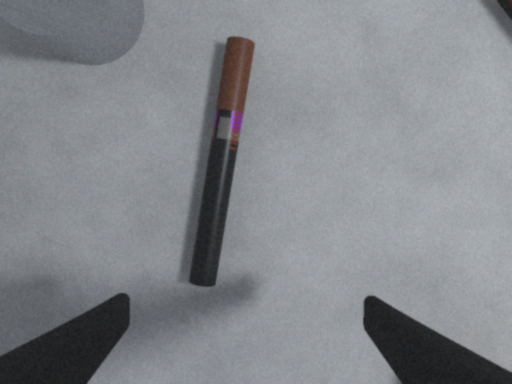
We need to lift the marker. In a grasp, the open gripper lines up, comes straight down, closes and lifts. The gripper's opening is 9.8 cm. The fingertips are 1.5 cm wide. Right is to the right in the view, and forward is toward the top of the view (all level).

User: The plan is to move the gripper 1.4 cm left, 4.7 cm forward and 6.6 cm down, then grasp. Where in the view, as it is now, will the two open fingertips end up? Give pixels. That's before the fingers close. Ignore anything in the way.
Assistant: (138, 190) and (308, 192)

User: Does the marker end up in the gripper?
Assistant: Yes.
